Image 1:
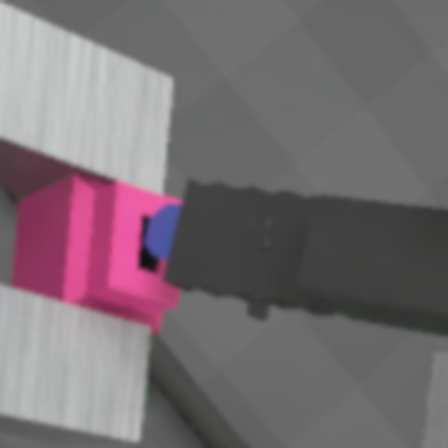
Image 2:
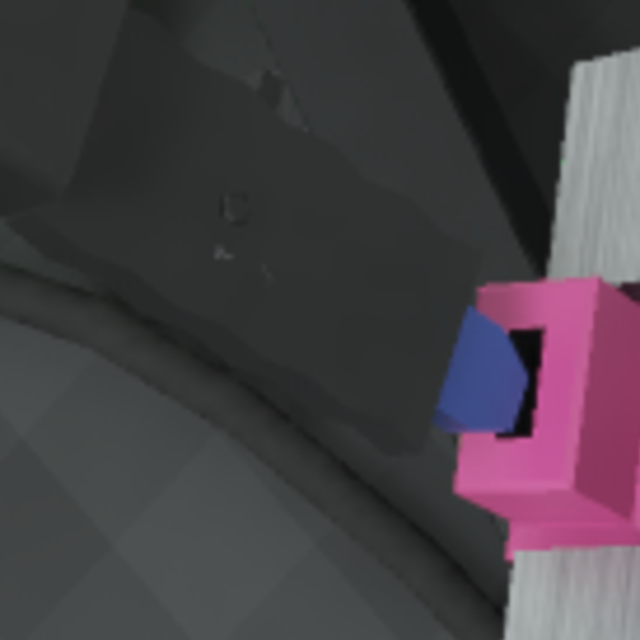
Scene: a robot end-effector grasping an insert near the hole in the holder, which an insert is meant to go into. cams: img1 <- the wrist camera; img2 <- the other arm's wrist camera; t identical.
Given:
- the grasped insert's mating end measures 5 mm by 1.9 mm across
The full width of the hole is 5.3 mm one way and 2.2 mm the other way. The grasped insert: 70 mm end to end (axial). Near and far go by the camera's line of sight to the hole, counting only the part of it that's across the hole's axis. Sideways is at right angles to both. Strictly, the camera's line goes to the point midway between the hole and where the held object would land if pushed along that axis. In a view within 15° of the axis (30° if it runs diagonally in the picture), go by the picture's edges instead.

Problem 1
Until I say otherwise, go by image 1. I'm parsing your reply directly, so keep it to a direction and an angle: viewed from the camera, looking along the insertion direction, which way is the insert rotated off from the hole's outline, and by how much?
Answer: clockwise 4.5°

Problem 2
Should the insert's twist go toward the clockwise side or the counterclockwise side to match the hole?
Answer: counterclockwise

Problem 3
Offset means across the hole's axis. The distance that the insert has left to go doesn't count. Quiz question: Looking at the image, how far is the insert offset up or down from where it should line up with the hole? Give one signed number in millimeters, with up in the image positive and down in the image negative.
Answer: +1 mm

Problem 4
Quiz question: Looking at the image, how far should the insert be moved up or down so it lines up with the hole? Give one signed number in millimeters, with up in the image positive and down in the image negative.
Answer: -1 mm

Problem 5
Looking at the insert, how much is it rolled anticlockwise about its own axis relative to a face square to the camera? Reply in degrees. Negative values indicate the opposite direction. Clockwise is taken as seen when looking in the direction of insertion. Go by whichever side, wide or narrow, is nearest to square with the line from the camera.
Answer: -14.2

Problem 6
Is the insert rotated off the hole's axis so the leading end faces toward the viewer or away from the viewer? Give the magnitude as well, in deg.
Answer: 8.1° toward

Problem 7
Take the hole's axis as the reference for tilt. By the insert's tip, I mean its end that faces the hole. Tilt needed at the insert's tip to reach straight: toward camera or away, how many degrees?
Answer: Away, 8.1°

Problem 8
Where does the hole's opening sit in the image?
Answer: (150, 244)

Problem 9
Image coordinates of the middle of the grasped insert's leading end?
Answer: (152, 230)

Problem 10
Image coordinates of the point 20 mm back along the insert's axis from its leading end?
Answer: (301, 253)

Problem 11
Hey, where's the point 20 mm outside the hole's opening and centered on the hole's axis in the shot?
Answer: (251, 207)

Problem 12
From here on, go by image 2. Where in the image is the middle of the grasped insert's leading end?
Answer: (513, 405)

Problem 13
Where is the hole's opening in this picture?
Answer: (520, 383)

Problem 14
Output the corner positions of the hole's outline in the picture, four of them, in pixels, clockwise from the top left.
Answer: (508, 329), (545, 327), (532, 438), (495, 439)

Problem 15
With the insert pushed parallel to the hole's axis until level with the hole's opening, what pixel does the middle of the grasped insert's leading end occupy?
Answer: (519, 408)

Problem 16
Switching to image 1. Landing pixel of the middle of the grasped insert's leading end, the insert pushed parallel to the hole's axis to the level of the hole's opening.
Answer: (149, 231)
